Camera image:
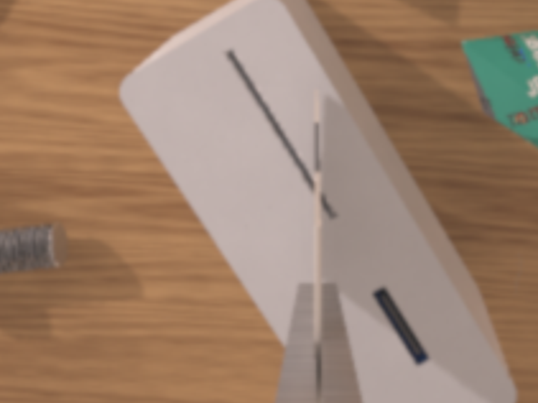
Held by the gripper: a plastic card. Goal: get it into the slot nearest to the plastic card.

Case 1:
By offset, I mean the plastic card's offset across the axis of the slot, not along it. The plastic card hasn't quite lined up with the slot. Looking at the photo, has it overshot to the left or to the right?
It has overshot to the right.
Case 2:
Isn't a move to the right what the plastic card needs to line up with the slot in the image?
No
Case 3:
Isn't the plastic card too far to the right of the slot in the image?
Yes
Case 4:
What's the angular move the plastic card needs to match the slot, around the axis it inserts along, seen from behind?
31 degrees counterclockwise
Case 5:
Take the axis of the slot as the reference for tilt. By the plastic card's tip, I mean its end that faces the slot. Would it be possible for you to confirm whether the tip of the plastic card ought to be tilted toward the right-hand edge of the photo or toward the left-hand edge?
It ought to be tilted toward the right-hand edge.
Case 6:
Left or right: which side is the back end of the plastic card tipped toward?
Right
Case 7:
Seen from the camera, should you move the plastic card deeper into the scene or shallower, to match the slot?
Shallower
